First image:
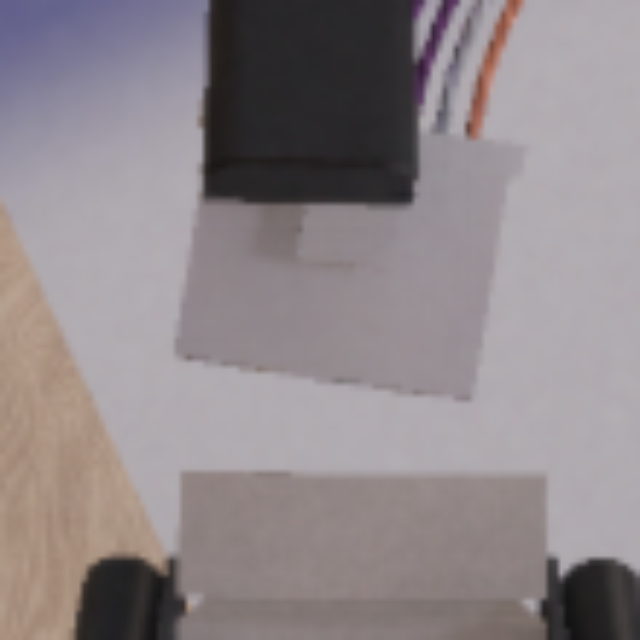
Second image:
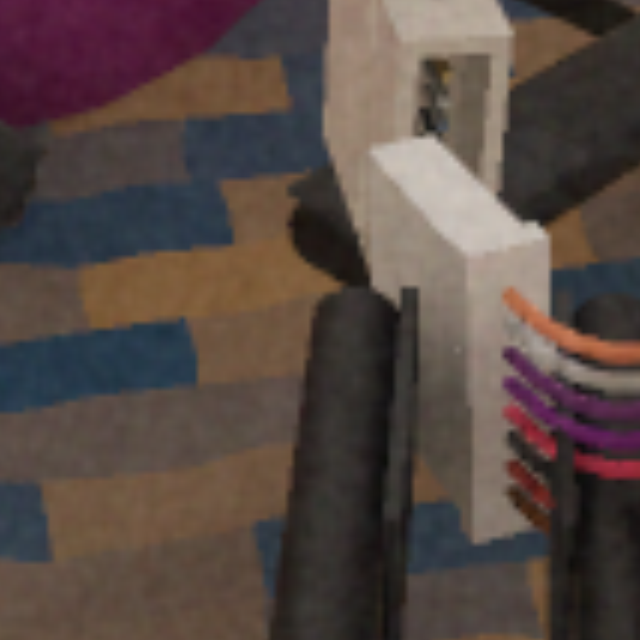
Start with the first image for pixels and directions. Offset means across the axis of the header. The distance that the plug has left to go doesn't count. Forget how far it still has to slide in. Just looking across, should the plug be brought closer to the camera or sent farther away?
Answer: closer
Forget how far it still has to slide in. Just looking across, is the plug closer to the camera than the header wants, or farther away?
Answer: farther away
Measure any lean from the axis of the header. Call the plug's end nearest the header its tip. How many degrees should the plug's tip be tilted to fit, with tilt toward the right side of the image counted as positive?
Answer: 8°
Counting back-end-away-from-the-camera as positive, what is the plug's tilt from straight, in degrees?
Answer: -10 degrees
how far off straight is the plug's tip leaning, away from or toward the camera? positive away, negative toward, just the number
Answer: +10°
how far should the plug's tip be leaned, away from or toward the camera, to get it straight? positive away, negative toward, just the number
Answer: -10°
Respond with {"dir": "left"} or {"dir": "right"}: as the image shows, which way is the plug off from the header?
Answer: {"dir": "left"}
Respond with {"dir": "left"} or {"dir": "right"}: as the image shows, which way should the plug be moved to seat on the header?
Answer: {"dir": "right"}
